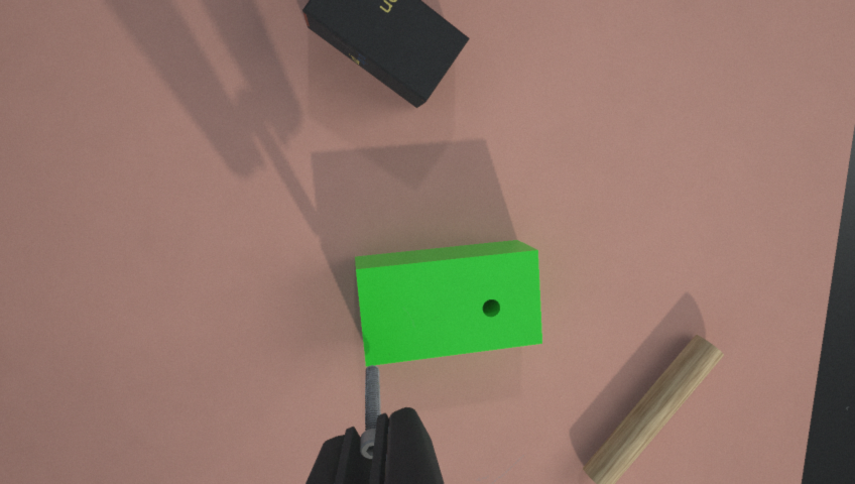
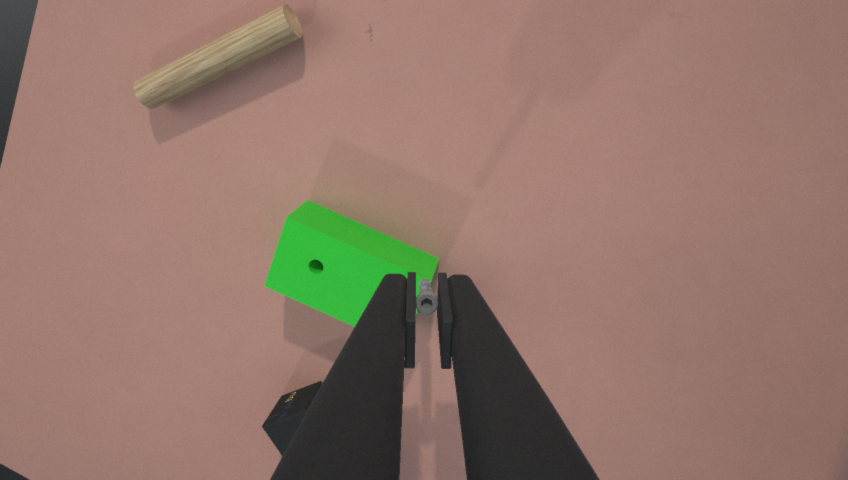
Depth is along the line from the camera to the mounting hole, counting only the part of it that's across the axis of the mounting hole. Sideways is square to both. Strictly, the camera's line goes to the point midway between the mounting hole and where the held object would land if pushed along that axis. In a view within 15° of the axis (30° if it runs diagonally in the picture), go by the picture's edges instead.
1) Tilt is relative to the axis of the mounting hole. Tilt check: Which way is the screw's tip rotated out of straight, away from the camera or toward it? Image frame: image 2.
The tip is rotated 18° away from the camera.
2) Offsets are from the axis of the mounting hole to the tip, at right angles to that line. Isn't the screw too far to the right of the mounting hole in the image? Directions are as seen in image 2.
Yes
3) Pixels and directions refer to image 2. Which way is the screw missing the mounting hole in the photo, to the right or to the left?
It's missing it to the right.
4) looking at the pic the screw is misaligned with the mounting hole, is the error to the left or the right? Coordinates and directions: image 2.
to the right
